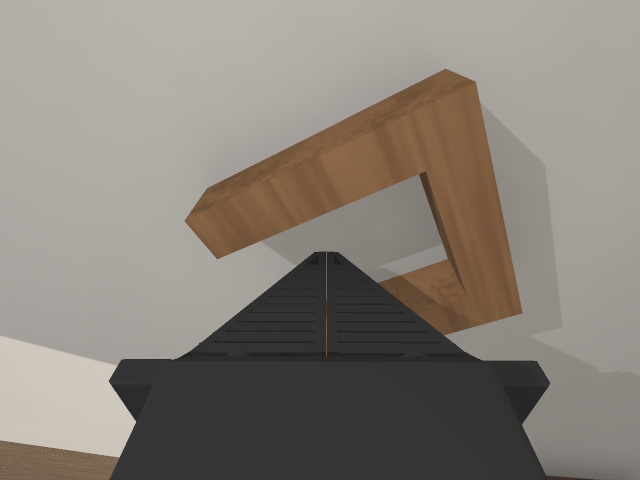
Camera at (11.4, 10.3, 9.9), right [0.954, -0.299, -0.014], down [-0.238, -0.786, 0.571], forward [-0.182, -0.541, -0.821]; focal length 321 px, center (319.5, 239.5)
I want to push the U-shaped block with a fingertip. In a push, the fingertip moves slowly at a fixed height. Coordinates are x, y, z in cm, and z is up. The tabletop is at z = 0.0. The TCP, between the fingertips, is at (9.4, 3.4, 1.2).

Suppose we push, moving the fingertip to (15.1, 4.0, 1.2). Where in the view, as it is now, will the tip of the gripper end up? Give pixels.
(498, 210)

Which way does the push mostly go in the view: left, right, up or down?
right

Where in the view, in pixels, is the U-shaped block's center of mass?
(387, 243)

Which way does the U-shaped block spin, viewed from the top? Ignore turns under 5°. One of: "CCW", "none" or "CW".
none

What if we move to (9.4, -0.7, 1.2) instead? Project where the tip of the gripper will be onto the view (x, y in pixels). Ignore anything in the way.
(354, 338)

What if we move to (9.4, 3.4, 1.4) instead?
(326, 268)
